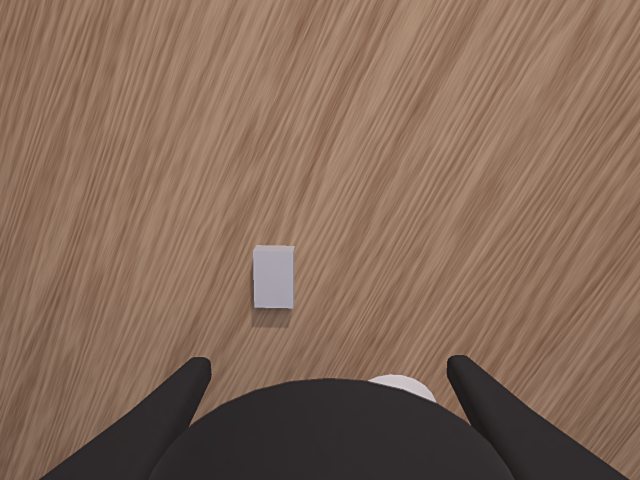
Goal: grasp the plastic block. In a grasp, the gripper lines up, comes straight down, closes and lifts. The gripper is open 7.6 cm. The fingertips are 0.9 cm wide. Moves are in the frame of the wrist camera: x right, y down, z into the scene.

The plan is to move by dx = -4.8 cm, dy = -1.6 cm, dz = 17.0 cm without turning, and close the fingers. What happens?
It's held firmly, and lifts cleanly.
